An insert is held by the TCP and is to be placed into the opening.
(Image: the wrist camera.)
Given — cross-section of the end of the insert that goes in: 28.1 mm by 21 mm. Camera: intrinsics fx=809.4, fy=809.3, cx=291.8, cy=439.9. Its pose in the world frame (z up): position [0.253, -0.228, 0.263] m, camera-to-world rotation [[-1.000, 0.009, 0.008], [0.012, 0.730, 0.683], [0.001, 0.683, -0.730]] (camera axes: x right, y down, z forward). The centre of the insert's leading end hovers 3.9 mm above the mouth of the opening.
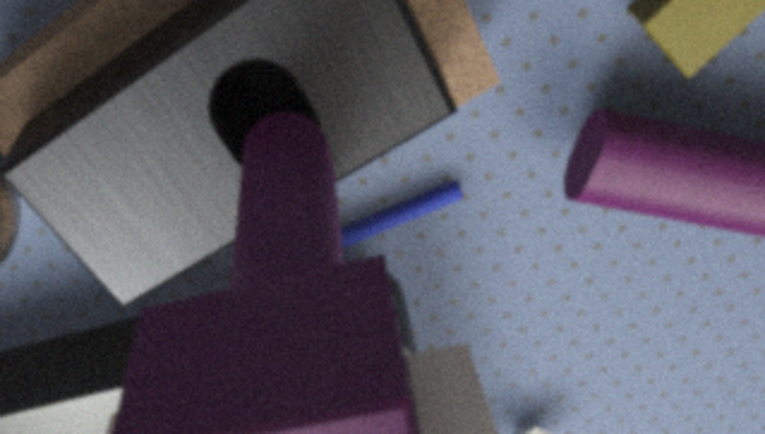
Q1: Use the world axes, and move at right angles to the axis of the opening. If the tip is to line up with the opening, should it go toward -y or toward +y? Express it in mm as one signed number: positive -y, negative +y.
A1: +10

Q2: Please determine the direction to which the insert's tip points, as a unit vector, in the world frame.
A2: [0.00, 0.00, -1.00]

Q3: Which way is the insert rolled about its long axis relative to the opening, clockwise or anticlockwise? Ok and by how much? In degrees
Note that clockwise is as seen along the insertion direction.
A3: clockwise, 18°

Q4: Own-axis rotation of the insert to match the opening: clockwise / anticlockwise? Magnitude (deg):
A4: anticlockwise, 18°

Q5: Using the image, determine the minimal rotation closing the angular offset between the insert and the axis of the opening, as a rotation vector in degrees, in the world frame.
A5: [0, 0, 0]

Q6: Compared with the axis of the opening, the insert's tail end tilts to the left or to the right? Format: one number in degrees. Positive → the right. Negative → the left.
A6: 0

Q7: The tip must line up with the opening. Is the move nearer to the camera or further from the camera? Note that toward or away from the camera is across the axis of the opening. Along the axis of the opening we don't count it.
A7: nearer

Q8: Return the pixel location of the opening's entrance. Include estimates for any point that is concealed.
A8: (265,122)

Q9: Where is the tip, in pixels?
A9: (290,169)

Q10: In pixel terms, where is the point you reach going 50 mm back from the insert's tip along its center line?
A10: (290,279)

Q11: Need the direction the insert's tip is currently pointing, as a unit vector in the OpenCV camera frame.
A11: [0.00, -0.68, 0.73]

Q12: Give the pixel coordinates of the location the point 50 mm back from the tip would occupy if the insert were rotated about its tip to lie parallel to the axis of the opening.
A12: (289,279)

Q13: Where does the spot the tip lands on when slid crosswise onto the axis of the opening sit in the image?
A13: (265,129)

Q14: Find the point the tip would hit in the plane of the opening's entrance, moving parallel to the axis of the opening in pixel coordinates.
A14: (290,162)
